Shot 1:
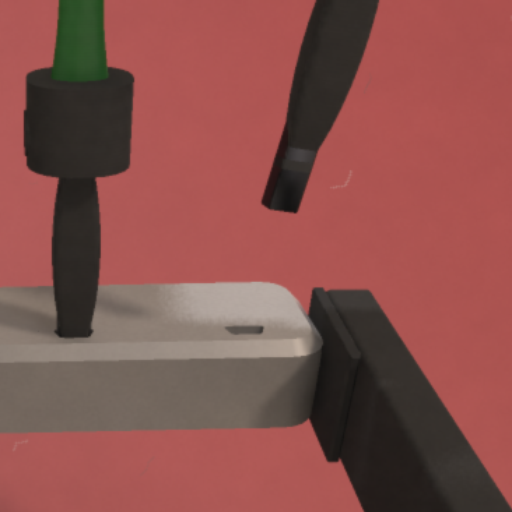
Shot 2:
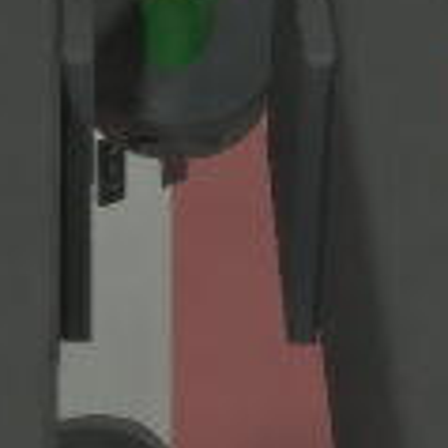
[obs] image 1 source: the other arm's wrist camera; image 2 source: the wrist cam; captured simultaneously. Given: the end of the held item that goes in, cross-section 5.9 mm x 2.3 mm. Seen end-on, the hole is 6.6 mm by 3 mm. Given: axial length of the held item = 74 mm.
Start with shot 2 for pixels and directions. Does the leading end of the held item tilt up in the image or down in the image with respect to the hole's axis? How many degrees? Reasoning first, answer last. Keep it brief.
Leading end at [174, 155]
50 mm back along its center line: [175, 17]
If it were straight, that would be at [164, 140]
The difference has a component of 124.1 px up in the image
At about 14.65 px/mm, that's 124.1 / 14.65 = 8.5 mm
Its tail end leans asin(8.5 / 50) = 10° that way, so its leading end points down in the image
Final answer: Down, 10°
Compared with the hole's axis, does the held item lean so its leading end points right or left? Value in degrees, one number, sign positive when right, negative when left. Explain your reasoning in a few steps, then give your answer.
Leading end at [174, 155]
50 mm back along its center line: [175, 17]
If it were straight, that would be at [164, 140]
The difference has a component of 11.0 px right
At about 14.68 px/mm, that's 11.0 / 14.68 = 0.7 mm
Its tail end leans asin(0.7 / 50) = 1° that way, so its leading end points left
Final answer: -1
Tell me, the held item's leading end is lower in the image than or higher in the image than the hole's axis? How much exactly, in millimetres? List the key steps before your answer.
Leading end at [174, 155], hole at [111, 173]
Gap along the axis ≈ 23.7 mm
Pushed straight in, it lands at [177, 160]
Its miss has a component of 13.1 px up in the image
Scale that way ≈ 10.38 px/mm
Offset = 13.1 / 10.38 = 1.3 mm
Final answer: Higher, 1.3 mm
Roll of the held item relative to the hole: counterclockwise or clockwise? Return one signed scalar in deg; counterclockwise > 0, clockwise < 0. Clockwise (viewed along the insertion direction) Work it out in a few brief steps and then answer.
Across its leading end, its midline runs from [160, 155] to [187, 155]
Matched to the hole, that would run from [160, 155] to [187, 155]
So it's rolled about 0°
Final answer: 0
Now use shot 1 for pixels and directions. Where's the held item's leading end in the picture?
[281, 208]
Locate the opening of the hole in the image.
[245, 330]
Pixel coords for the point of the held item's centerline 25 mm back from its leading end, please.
[336, 36]
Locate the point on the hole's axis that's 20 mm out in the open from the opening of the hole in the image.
[259, 217]
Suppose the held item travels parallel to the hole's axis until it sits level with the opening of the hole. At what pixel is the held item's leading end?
[262, 348]
